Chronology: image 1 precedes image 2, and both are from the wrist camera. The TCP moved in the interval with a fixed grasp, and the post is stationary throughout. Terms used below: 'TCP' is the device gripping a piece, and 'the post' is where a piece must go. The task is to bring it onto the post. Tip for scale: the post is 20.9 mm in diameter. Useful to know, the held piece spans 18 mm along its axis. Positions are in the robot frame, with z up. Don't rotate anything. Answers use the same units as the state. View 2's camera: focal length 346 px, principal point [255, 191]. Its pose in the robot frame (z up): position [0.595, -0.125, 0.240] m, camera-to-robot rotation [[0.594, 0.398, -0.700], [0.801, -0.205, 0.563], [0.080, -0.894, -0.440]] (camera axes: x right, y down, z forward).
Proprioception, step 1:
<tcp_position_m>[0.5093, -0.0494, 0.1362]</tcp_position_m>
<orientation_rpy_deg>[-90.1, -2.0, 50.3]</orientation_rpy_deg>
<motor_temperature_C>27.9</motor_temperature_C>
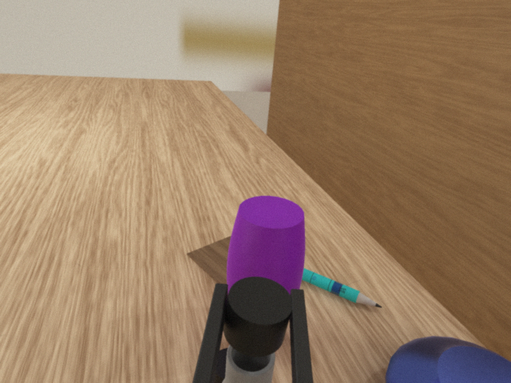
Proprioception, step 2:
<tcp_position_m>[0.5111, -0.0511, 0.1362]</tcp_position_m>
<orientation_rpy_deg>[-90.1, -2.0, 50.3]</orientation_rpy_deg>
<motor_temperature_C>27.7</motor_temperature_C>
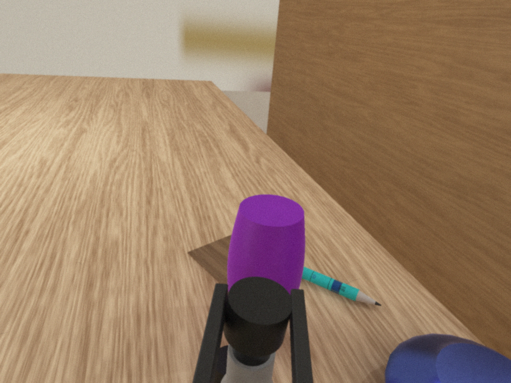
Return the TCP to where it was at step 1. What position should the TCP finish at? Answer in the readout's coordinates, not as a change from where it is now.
[0.5093, -0.0494, 0.1362]
